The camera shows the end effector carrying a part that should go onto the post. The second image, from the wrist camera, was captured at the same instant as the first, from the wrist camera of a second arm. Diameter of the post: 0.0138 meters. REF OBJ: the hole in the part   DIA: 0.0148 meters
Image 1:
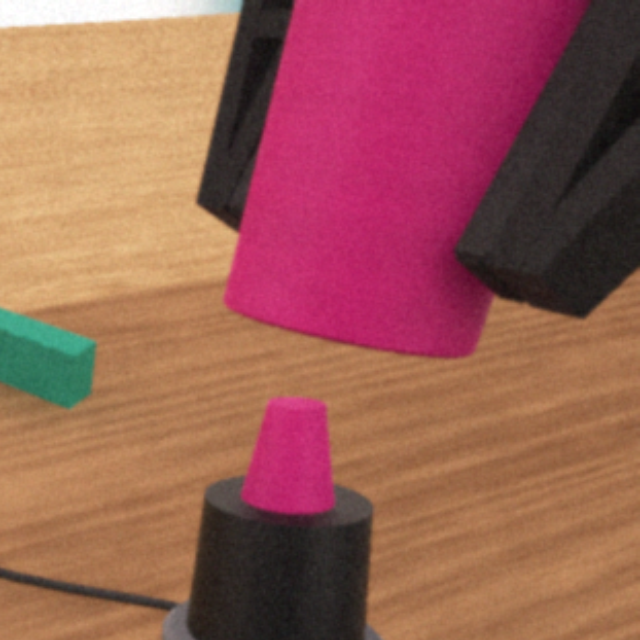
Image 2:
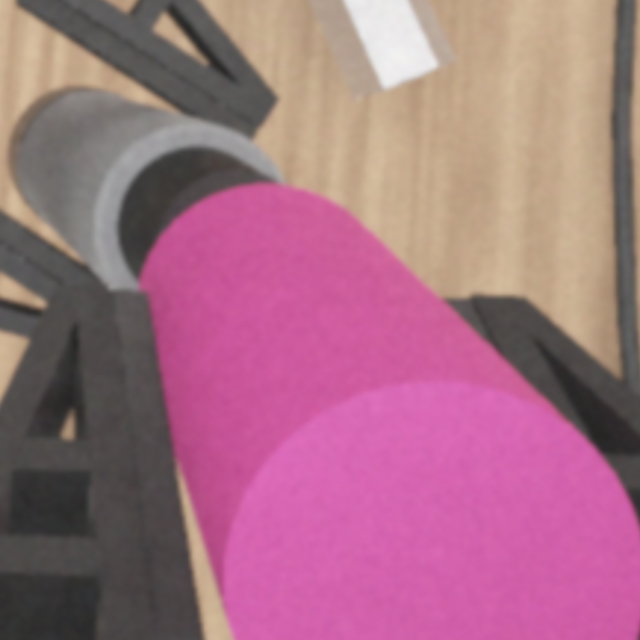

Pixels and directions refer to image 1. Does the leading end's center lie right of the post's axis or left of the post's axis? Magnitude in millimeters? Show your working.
Leading end at (343, 327), post at (297, 403)
Gap along the axis ≈ 5.8 mm
Pushed straight on, it lands at (334, 406)
Its miss has a component of 37.1 px right
Scale that way ≈ 14.28 px/mm
Offset = 37.1 / 14.28 = 2.6 mm
Answer: 2.6 mm right
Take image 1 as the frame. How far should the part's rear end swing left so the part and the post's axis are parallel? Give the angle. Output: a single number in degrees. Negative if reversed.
9
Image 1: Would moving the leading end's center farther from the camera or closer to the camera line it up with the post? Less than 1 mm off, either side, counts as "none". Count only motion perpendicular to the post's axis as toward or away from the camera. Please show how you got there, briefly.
Image 1: leading end at (343, 327), post at (297, 403)
Image 2: leading end at (266, 310), post at (268, 269)
Let g be the gap along the axis, d the offset away from image 1's camera, and s the offset to the right in image 1
s ≈ 2.6 mm
In image 1 it looks 5.6 mm out along the axis: 0.98 g + 0.21 d = 5.6
In image 2 it looks 1.1 mm out along the axis: 0.36 g + 0.88 d - 0.3 s = 1.1
Solving: g = 5.8 mm, d = -0.2 mm
Answer: none
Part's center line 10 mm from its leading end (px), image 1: (385, 181)
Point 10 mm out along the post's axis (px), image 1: (311, 265)
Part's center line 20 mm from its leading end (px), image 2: (345, 440)
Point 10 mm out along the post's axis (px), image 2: (319, 300)
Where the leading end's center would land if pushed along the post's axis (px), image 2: (239, 292)
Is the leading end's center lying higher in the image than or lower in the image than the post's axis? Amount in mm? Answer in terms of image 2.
1.6 mm lower
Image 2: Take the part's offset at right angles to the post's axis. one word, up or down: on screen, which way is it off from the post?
down
